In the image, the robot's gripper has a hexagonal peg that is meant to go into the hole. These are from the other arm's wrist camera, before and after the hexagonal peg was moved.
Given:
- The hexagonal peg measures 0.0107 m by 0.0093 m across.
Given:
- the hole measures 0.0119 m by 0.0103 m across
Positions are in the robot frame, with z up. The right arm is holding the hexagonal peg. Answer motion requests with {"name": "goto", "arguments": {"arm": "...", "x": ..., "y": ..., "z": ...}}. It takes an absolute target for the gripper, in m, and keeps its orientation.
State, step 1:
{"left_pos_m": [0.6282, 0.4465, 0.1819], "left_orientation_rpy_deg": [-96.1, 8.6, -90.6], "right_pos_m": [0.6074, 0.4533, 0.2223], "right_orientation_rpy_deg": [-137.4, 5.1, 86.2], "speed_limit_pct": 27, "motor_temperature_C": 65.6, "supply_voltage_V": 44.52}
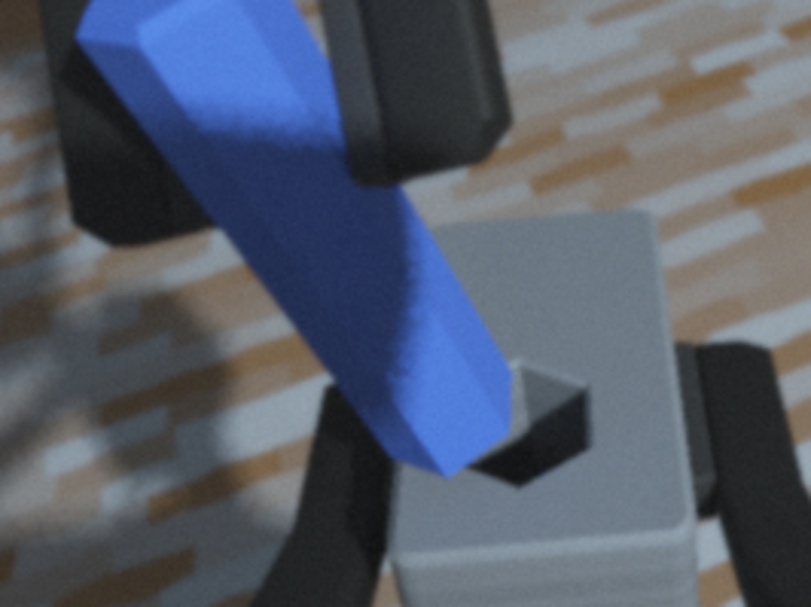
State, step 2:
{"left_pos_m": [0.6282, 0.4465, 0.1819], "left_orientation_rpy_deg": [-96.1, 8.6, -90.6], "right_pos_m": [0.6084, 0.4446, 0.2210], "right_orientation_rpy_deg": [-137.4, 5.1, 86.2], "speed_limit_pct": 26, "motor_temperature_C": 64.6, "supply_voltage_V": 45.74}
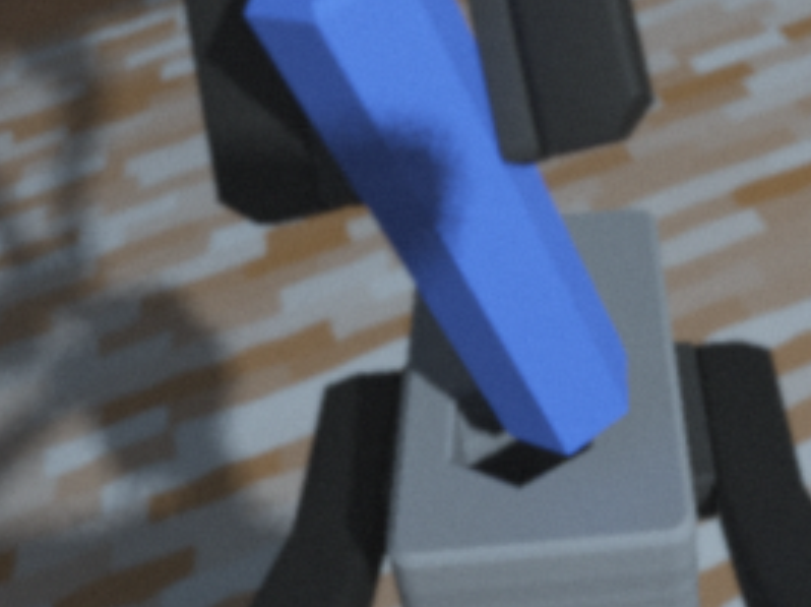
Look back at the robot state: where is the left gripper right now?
[0.6282, 0.4465, 0.1819]
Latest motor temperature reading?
64.6 C
